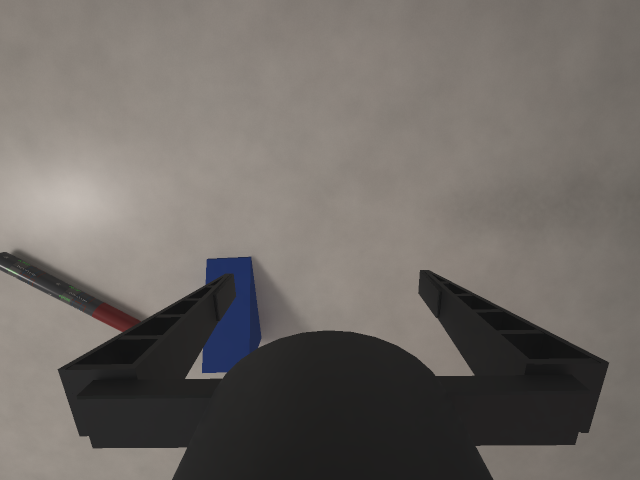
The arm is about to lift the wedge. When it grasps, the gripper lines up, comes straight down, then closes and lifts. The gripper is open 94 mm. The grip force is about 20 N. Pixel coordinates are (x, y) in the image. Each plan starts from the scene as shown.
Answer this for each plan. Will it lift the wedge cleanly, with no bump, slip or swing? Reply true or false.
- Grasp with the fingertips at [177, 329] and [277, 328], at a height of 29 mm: true
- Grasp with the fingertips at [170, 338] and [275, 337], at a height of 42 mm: false
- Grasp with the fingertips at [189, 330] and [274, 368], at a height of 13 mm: false
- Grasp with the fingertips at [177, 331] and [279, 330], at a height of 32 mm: true
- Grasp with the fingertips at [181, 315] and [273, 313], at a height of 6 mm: true
